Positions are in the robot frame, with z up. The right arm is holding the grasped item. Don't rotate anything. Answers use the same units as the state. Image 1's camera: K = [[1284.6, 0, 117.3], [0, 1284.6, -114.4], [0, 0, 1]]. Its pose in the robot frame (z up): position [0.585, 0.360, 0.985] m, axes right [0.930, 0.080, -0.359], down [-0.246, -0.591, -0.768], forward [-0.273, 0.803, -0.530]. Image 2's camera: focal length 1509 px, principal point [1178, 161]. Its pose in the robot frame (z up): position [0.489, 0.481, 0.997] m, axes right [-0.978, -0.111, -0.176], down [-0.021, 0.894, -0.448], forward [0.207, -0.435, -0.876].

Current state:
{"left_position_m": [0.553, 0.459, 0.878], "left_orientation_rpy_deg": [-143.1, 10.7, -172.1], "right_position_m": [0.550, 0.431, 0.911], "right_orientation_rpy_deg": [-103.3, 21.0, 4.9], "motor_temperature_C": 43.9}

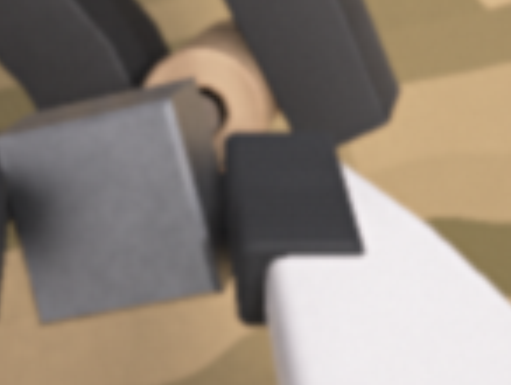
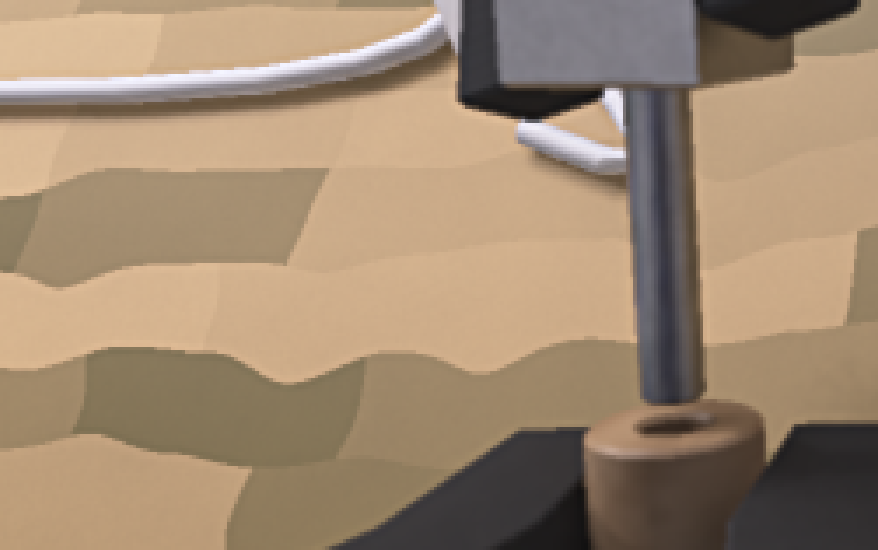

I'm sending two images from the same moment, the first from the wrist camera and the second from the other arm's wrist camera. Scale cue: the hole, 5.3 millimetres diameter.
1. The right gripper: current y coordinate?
0.431 m
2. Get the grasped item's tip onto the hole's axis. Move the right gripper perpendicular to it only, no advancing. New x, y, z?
[0.550, 0.431, 0.911]
